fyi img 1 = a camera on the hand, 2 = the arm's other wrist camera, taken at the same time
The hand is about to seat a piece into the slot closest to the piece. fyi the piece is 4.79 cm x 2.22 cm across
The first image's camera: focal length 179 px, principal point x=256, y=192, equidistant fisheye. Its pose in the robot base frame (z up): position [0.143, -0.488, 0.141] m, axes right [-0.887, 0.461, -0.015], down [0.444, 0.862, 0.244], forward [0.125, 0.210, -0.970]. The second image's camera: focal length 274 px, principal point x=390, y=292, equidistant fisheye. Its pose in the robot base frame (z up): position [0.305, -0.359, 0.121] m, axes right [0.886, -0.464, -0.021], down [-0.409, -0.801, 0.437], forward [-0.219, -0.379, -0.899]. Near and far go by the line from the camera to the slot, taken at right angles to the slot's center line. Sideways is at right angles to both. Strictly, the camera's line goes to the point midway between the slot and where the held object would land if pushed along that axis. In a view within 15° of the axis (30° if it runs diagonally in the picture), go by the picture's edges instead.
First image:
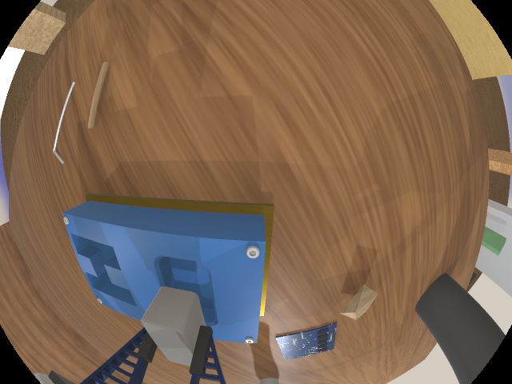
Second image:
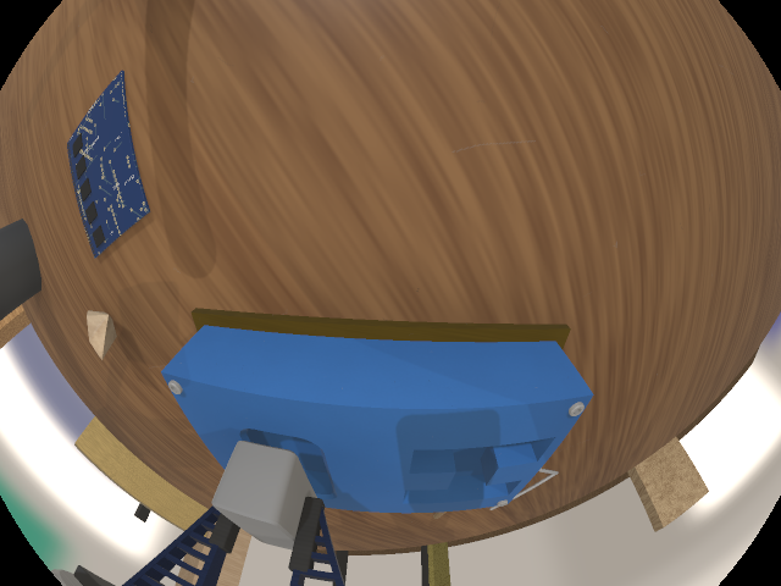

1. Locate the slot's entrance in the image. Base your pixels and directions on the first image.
x=187, y=297
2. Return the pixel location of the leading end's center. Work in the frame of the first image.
x=186, y=315
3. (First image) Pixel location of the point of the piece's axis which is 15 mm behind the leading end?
x=179, y=334
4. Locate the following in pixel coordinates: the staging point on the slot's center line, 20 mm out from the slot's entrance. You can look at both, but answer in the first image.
x=176, y=322
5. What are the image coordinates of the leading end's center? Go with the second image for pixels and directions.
x=283, y=476
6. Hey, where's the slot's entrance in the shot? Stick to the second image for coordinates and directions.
x=292, y=471
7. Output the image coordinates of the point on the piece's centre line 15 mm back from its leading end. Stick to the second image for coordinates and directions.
x=273, y=509
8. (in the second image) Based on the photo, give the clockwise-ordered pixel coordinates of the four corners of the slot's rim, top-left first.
x=239, y=428, x=315, y=443, x=334, y=499, x=277, y=489
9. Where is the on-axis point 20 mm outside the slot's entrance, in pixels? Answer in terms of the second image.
x=281, y=512
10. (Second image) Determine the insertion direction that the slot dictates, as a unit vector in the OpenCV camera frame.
[0.02, -0.44, 0.90]
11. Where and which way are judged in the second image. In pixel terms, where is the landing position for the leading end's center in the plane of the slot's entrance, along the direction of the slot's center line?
x=287, y=461
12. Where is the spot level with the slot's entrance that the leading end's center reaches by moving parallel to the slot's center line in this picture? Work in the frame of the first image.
x=190, y=306
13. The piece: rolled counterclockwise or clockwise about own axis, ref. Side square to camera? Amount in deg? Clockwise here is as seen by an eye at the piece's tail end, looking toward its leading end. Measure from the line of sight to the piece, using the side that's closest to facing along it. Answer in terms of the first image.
23° counterclockwise
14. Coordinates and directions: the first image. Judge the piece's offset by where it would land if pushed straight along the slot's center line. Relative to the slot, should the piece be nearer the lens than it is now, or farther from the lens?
Nearer
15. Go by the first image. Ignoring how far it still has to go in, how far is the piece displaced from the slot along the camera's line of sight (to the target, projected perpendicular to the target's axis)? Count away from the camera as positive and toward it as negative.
+8.5 mm
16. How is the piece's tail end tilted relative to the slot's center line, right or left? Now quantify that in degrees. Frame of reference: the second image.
0°
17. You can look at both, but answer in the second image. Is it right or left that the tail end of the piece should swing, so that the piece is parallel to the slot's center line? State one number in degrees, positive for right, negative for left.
0
